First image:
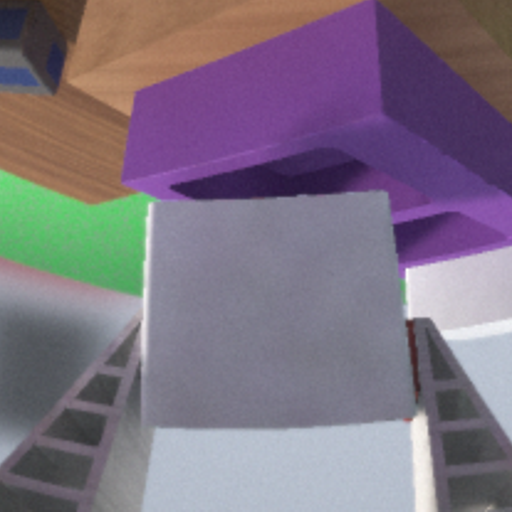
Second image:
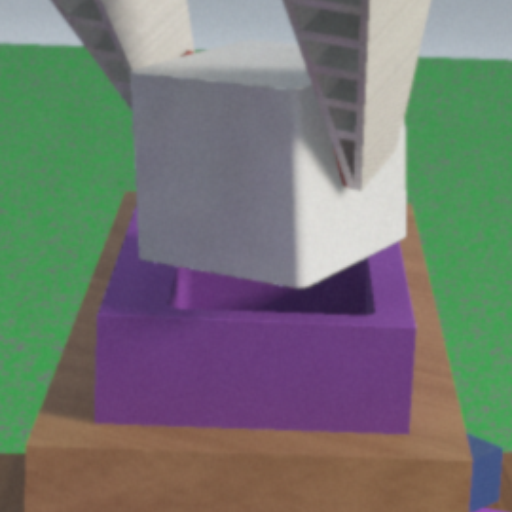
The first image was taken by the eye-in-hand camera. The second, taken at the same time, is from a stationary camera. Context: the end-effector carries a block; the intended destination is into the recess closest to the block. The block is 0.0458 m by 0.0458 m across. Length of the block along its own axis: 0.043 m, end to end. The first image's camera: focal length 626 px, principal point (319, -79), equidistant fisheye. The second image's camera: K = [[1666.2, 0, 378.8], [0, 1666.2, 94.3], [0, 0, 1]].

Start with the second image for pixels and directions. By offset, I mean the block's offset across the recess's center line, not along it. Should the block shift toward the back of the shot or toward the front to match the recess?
Toward the back

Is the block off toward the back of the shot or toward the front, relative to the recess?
Toward the front

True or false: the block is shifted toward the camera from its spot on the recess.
True

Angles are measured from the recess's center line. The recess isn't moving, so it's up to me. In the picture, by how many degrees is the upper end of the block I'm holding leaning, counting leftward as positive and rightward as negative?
4°

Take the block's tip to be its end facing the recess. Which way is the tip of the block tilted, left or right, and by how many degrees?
Right, 4 degrees

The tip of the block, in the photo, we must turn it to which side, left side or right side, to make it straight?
left
